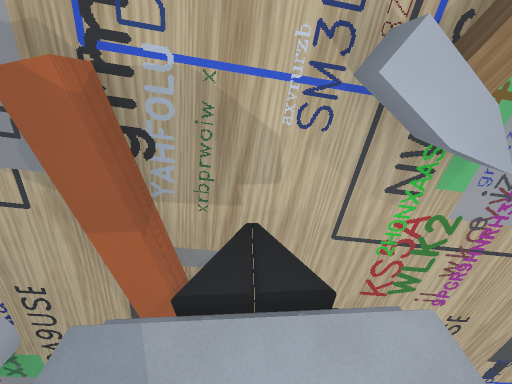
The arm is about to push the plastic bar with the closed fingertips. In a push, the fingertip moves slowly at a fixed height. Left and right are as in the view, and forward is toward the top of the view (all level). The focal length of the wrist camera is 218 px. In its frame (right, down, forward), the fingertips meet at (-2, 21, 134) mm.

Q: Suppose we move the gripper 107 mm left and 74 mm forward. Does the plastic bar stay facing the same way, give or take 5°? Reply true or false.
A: false
